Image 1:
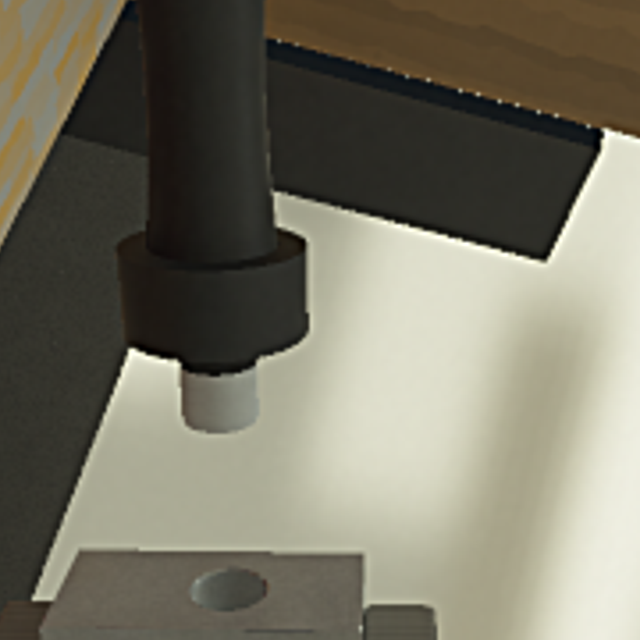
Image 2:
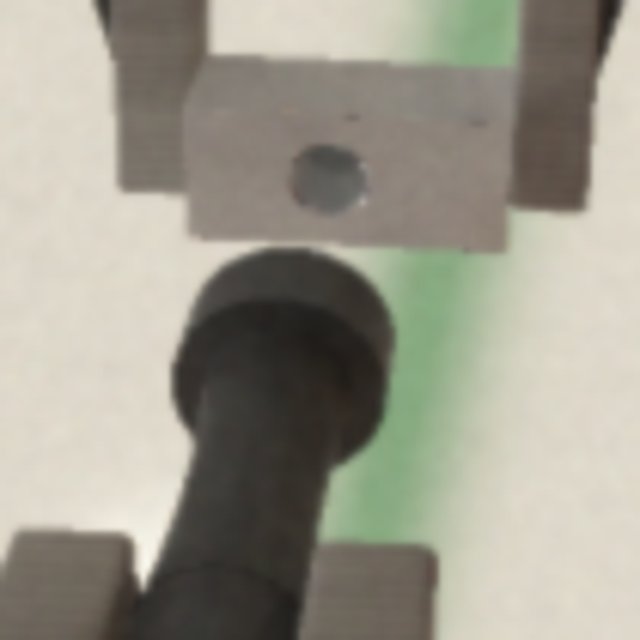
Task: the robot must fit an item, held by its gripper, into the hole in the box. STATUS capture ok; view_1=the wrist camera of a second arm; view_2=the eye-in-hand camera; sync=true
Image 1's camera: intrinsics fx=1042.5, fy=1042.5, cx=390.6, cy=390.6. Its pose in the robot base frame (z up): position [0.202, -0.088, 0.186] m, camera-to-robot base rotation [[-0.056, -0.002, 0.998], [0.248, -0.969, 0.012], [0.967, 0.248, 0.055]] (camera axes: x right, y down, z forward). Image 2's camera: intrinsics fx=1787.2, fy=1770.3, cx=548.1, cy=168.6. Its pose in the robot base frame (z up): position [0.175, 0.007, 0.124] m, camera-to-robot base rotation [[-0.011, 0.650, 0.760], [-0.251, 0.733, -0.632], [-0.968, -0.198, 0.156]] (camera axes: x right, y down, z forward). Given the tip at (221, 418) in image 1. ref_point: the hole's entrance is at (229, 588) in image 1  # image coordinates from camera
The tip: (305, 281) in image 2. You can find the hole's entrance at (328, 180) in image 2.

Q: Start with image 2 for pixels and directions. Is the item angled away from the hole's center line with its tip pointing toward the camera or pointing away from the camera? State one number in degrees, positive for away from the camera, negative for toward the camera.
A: 0.0
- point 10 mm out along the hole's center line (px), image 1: (226, 517)
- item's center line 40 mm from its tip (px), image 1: (203, 52)
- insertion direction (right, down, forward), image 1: [-0.02, 0.92, 0.39]
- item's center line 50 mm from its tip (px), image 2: (228, 601)
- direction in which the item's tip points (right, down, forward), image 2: [0.00, -0.45, 0.89]
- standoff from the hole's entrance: 23 mm
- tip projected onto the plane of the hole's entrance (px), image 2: (329, 180)
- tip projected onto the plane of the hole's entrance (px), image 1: (229, 588)

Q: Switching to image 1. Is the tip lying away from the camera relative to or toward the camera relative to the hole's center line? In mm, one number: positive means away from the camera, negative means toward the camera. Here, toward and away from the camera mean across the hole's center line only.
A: 0
